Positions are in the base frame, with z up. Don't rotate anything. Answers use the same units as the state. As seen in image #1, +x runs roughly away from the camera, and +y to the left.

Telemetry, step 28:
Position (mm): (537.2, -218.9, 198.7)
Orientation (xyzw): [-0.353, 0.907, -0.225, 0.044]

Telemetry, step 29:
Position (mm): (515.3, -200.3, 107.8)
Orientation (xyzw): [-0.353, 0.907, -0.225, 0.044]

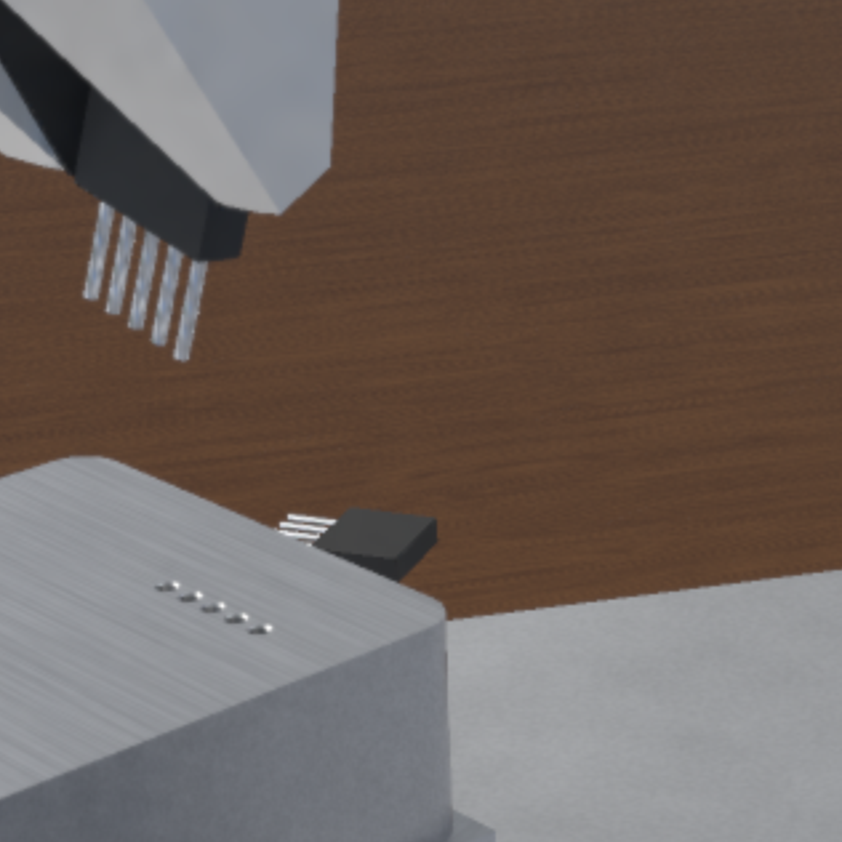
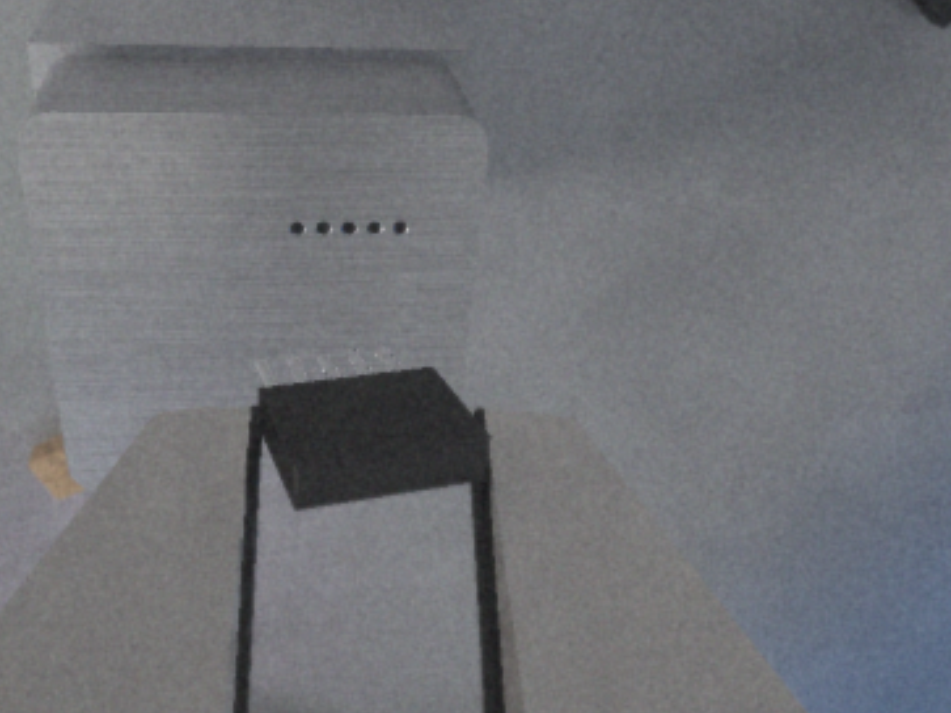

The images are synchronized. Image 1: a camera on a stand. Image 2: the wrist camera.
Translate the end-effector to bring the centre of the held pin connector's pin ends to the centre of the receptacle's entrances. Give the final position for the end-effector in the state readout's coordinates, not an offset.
(513.6, -204.4, 87.9)
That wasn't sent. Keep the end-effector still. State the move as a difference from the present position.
(0.0, 0.0, 0.0)
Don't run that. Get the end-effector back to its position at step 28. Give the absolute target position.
(537.2, -218.9, 198.7)
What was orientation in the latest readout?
[-0.353, 0.907, -0.225, 0.044]
